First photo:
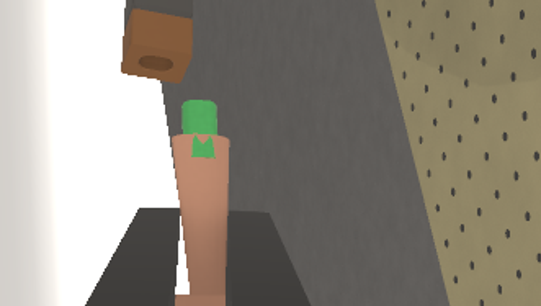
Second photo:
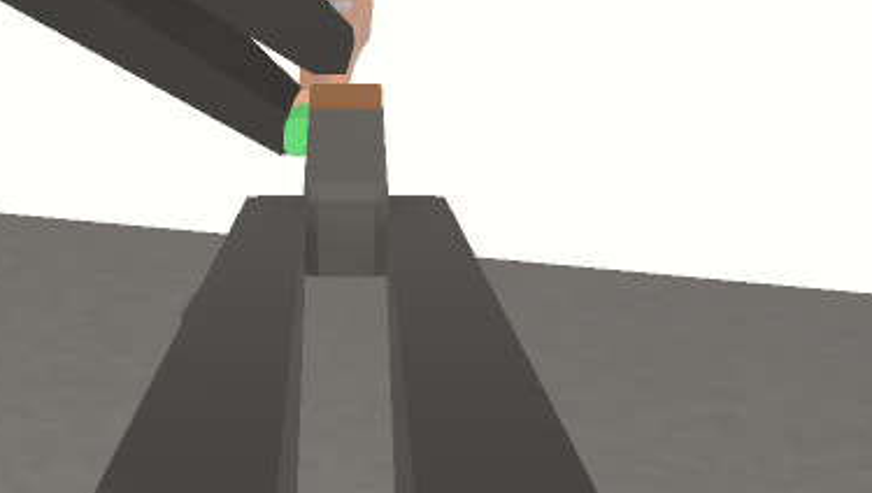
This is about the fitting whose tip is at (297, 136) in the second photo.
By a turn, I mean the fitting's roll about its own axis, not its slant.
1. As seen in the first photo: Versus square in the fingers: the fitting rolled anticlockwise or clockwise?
clockwise

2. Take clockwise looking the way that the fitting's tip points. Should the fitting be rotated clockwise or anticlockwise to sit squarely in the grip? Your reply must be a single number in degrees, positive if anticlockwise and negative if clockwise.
10
